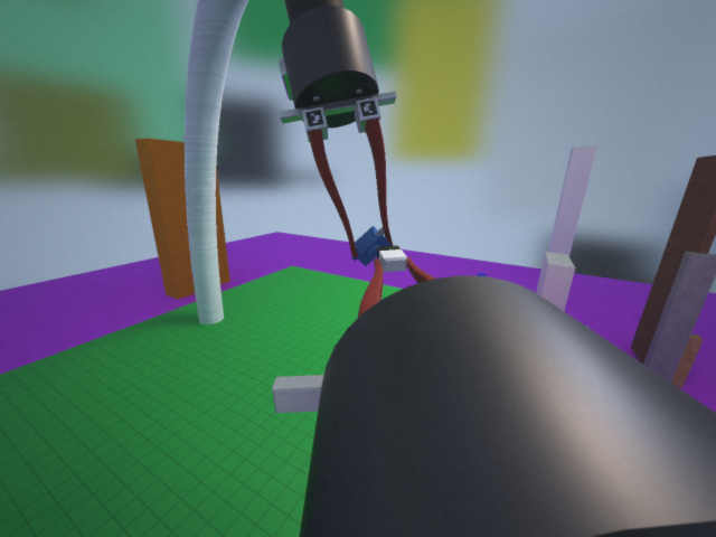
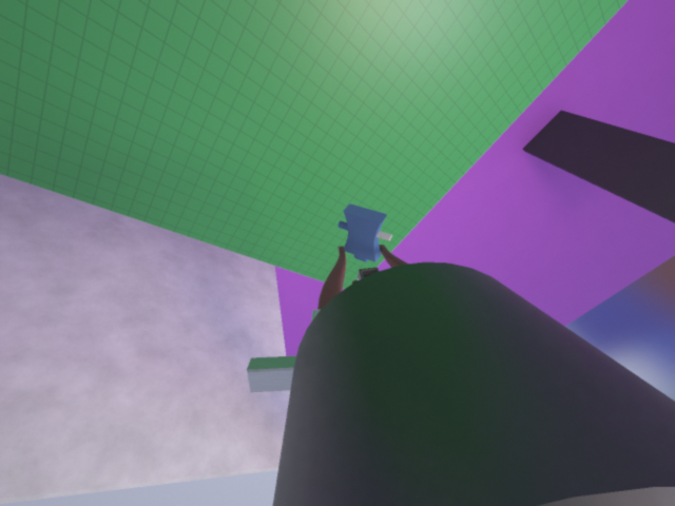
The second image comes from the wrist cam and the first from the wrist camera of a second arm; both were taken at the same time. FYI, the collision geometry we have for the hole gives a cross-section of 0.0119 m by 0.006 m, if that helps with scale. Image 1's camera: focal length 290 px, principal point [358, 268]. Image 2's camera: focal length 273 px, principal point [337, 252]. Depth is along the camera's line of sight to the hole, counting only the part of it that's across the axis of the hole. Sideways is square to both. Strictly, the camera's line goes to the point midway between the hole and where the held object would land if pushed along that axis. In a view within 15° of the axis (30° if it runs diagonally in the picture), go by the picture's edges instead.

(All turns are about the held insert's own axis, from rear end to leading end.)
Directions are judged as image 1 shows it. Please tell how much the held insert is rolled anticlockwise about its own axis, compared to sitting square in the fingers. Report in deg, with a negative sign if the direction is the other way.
30.9
